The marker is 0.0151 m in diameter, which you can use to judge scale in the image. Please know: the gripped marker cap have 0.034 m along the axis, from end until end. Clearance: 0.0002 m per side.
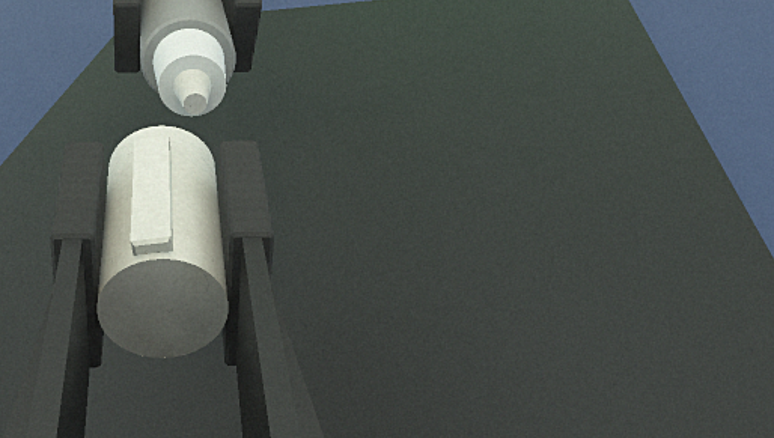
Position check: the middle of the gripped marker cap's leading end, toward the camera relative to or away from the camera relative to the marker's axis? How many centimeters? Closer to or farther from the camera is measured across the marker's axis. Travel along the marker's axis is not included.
Toward, 0.1 cm
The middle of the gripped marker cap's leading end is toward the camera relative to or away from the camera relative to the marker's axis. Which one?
Toward
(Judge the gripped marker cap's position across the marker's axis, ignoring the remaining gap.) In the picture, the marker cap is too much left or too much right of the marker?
Too much left
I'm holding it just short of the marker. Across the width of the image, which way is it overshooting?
To the left.
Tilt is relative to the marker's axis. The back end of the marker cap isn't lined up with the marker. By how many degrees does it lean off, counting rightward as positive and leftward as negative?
-2°
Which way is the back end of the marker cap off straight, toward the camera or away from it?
Away from the camera, by 3°.
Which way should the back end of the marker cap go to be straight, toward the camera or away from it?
Toward the camera, by 3°.
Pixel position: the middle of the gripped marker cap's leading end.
(161, 170)
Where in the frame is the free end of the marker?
(195, 104)
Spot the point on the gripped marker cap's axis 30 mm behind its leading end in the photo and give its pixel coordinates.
(162, 291)
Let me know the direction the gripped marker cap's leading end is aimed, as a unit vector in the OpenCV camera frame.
[-0.02, -0.50, 0.87]
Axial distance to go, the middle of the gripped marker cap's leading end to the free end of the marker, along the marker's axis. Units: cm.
2.5 cm
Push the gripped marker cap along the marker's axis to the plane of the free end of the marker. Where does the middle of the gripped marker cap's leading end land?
(157, 103)
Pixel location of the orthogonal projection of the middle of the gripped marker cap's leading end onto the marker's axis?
(205, 170)
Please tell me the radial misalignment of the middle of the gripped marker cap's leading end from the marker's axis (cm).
0.7 cm
